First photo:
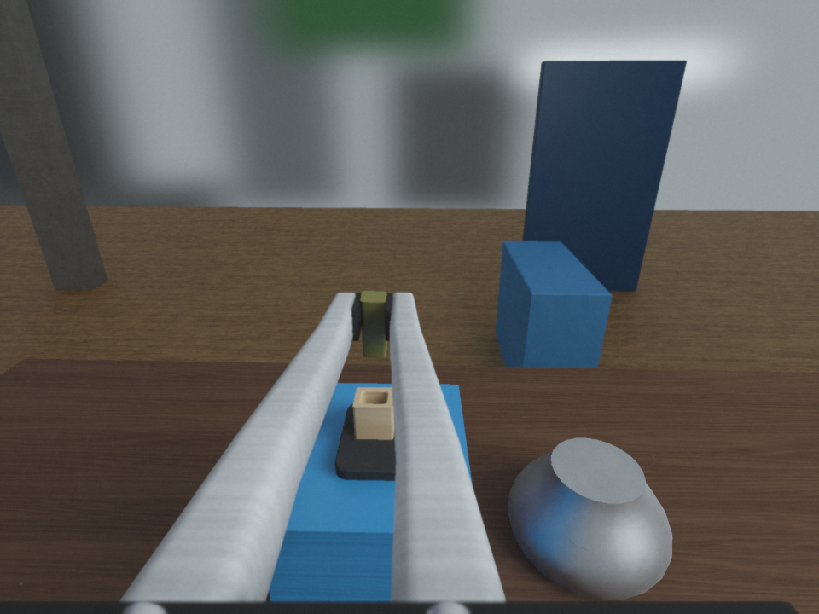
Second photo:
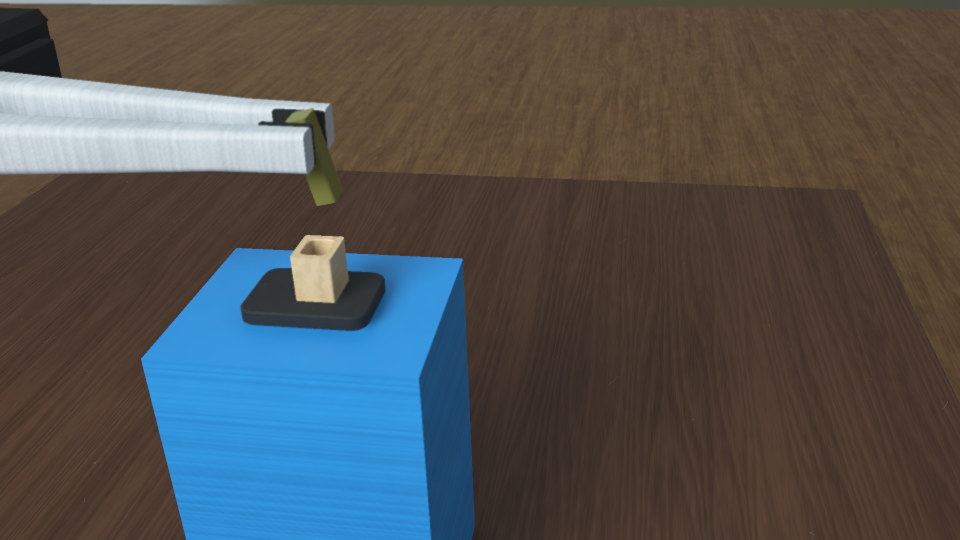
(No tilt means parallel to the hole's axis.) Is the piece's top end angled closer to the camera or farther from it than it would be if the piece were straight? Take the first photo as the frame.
It's angled closer to the camera.
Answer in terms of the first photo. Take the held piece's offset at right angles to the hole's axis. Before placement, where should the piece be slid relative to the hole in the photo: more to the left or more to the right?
It should be slid more to the left.
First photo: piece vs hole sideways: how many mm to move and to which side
1.0 mm, left
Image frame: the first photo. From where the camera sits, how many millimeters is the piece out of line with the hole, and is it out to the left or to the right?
1.0 mm, to the right
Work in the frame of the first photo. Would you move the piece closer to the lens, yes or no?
Yes
